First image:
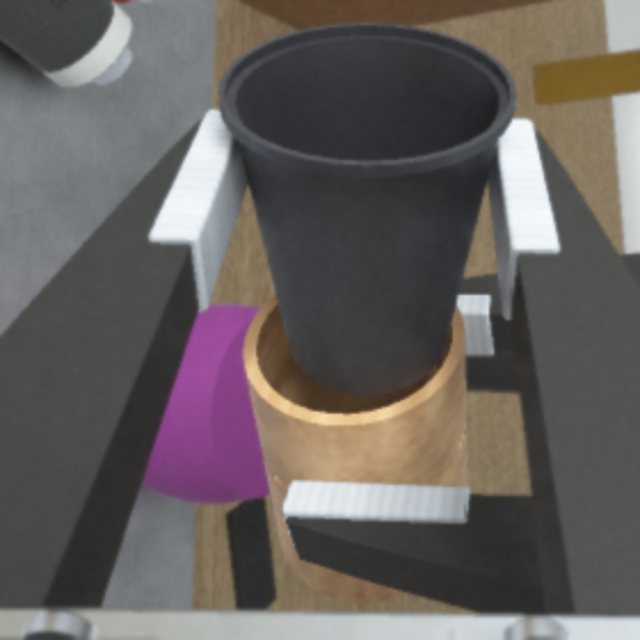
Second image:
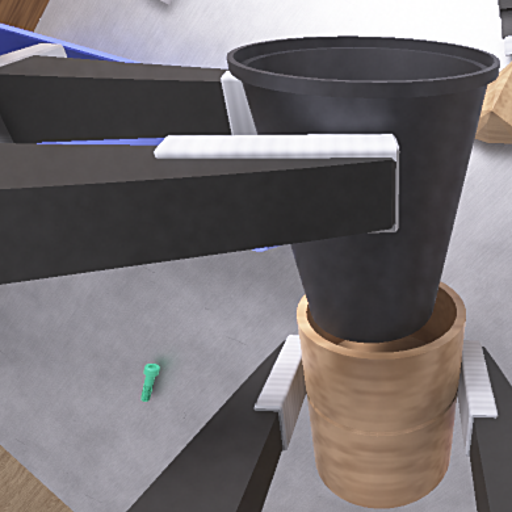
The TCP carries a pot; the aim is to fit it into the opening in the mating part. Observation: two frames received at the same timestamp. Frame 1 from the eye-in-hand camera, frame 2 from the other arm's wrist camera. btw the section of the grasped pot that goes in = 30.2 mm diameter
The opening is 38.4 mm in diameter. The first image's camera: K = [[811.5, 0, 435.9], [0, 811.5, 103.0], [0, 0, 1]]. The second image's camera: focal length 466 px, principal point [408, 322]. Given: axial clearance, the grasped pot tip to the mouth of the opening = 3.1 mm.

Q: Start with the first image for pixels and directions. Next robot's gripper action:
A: Swing the pot's back end 4 degrees to the left, pivoting on its leading end. Move the pot 3.1 mm away from the viewer. Then slide it straight in.
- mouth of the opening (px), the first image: [355, 334]
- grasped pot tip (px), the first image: [368, 331]
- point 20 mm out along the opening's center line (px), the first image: [346, 254]
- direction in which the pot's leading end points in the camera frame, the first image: [-0.04, 0.87, 0.49]
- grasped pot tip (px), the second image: [372, 303]
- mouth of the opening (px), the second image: [382, 307]
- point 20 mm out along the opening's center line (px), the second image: [381, 234]
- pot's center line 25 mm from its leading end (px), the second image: [370, 208]
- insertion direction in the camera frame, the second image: [-0.03, 0.83, 0.56]
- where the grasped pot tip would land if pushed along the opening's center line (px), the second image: [372, 314]
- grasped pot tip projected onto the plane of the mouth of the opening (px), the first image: [369, 343]
